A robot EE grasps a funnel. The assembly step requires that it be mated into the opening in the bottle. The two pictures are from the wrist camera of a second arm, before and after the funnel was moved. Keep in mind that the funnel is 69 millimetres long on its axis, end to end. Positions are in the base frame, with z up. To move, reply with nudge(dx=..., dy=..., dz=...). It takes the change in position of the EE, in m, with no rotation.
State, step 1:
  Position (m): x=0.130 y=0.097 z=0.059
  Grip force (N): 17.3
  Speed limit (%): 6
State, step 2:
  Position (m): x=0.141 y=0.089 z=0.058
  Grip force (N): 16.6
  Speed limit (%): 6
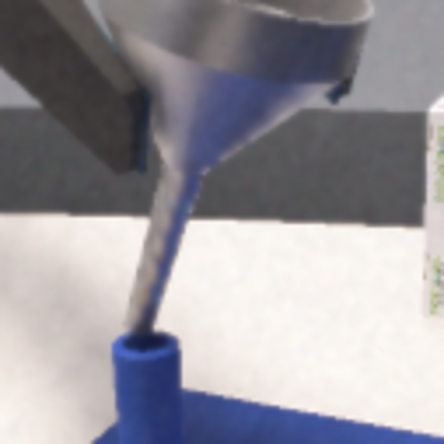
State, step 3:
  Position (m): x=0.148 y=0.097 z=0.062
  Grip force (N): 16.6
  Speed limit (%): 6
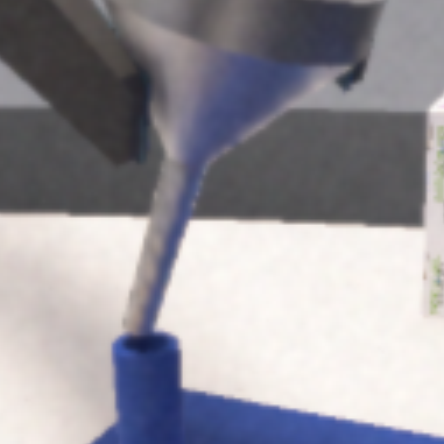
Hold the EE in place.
nudge(dx=0.000, dy=0.000, dz=0.000)
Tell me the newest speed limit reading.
6%
